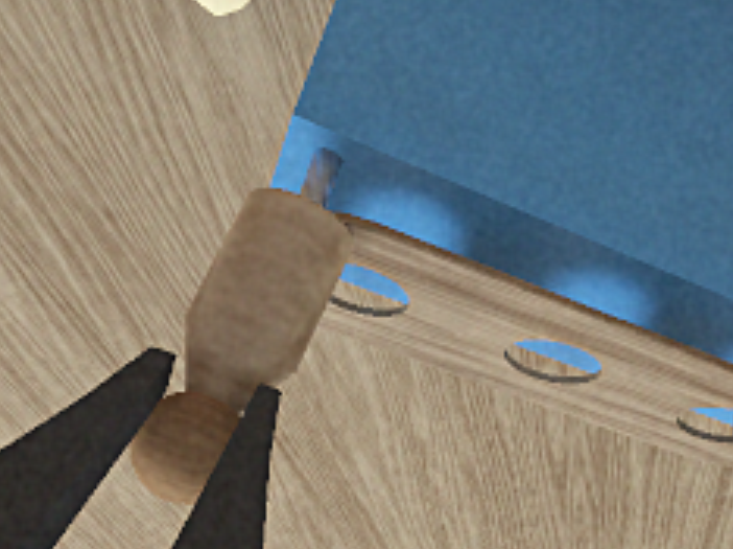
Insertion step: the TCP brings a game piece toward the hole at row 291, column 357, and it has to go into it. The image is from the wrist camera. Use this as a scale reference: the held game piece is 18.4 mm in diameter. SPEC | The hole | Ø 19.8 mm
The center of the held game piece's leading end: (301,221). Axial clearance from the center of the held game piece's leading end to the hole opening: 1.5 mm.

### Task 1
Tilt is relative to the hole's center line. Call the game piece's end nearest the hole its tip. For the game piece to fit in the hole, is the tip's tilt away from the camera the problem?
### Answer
No

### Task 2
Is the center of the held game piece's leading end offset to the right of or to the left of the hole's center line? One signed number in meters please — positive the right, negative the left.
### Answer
-0.013

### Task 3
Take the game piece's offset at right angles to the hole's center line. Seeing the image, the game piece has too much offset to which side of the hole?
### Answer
The left

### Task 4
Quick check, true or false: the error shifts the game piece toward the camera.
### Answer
True

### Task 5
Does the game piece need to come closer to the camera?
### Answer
No.

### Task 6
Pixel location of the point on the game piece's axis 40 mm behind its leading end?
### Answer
(190,447)

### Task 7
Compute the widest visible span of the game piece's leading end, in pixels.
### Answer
112 px

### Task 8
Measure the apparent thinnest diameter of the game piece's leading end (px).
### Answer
44 px

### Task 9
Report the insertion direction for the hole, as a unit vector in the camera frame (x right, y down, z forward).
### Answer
[0.21, -0.90, 0.38]

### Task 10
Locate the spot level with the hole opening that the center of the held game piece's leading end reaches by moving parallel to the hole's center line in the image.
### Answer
(304,213)

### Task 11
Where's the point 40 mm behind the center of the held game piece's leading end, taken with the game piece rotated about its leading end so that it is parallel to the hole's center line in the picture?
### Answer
(221,454)
